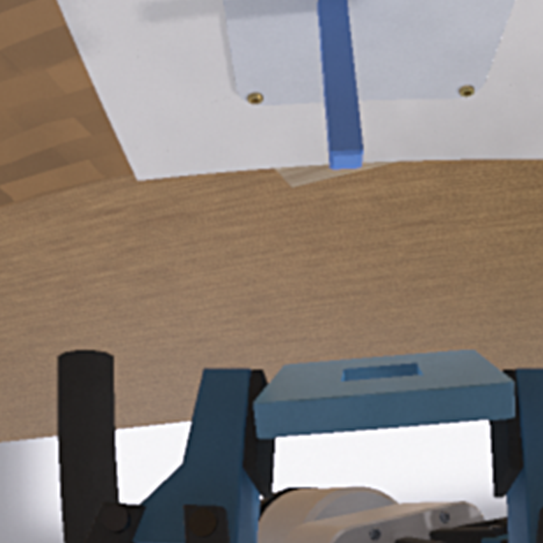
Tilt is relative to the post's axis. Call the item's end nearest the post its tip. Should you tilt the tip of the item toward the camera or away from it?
away
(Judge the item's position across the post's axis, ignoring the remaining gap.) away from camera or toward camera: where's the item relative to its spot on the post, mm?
toward camera, 9.9 mm
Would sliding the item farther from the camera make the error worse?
No
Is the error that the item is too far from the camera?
No
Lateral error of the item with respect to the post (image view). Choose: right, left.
Right
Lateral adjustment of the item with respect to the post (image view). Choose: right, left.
Left
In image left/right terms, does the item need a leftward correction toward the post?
Yes
